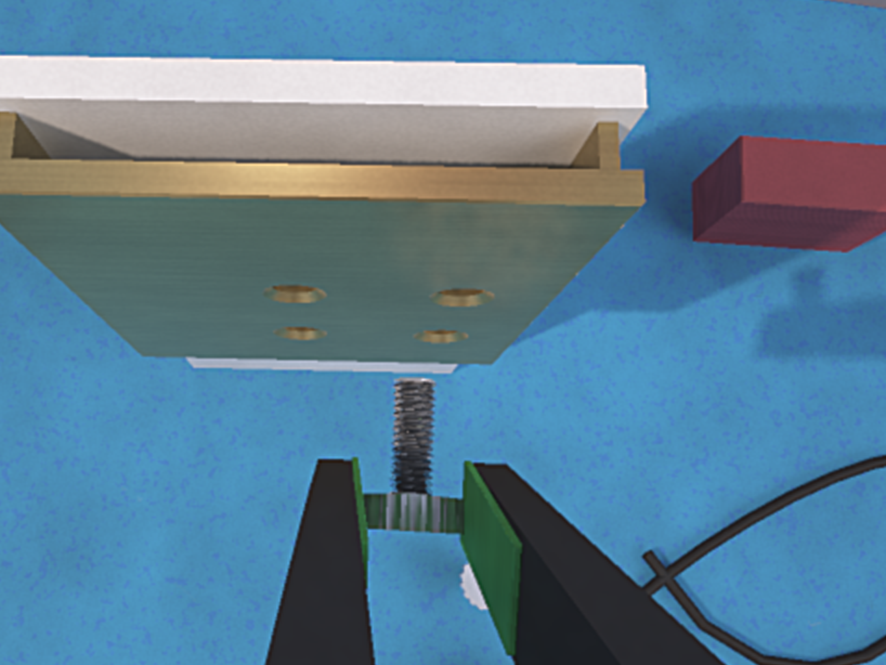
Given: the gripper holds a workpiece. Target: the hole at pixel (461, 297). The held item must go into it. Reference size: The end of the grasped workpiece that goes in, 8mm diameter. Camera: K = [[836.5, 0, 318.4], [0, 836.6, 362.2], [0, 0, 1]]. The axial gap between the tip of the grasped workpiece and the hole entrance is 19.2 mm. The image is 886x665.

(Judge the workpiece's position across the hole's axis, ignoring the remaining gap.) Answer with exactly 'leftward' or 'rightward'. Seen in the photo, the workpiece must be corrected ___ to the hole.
rightward
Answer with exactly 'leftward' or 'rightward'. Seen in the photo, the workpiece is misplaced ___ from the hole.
leftward
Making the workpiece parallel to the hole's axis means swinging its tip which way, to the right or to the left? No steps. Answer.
Left
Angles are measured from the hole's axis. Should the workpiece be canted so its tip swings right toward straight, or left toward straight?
Left
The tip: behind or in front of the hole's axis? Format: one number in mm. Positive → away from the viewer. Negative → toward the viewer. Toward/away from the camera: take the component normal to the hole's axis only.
-12.3
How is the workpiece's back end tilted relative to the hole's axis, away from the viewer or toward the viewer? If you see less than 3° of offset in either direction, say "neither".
neither
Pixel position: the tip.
(415, 381)
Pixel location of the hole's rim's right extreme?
(486, 297)
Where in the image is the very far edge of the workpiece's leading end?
(415, 384)
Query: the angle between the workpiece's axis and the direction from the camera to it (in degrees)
80
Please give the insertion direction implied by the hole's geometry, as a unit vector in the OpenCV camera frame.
[0.03, -0.98, 0.20]
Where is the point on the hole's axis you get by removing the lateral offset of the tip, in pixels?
(462, 392)
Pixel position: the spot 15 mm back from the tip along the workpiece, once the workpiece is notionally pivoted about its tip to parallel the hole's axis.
(414, 463)
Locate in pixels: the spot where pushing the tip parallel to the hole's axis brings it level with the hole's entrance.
(415, 280)
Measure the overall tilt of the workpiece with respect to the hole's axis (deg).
2
